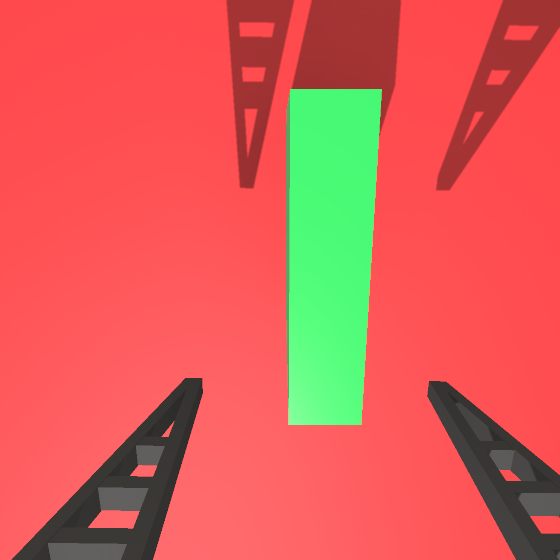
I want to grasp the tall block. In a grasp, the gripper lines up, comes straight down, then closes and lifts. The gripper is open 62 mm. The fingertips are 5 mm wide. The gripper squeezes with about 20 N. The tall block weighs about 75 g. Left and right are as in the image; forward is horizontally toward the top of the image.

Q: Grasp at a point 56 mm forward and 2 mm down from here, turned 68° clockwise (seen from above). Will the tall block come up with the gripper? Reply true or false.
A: false
